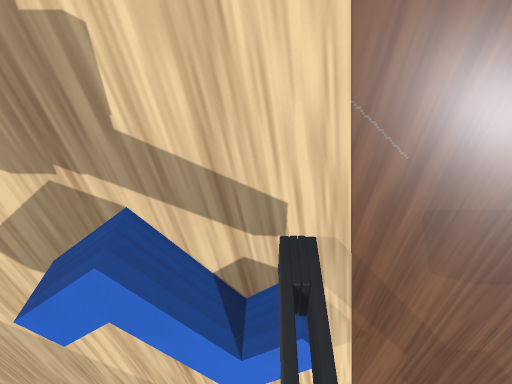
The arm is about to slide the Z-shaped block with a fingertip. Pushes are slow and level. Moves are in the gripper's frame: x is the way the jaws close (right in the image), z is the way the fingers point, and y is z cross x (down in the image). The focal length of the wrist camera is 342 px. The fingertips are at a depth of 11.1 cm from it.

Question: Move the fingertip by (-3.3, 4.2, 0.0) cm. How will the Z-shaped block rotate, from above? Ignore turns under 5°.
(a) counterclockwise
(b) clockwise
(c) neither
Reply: b
